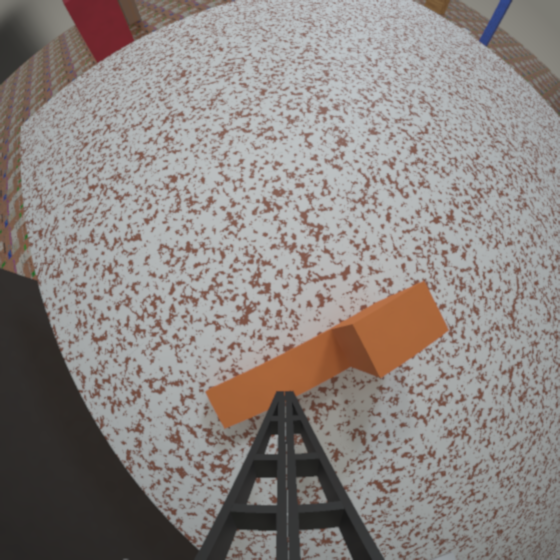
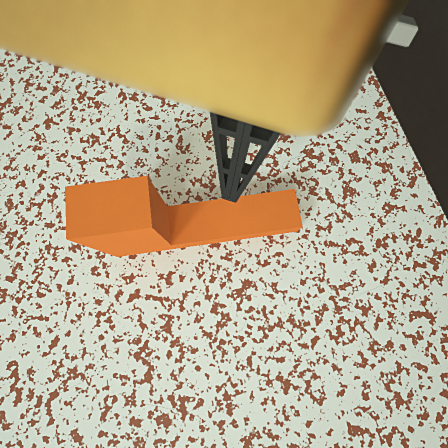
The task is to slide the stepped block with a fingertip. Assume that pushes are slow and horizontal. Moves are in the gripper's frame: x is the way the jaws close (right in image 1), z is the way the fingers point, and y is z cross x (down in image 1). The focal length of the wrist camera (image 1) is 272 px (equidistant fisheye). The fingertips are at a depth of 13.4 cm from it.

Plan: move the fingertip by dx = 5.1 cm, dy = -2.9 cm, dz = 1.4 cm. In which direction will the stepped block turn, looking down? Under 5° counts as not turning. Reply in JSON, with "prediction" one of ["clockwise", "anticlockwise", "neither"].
{"prediction": "neither"}

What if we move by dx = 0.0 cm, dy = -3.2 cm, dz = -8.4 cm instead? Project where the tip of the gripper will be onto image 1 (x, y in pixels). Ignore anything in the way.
[287, 511]

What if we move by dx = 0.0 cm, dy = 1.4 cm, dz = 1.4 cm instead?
[285, 398]
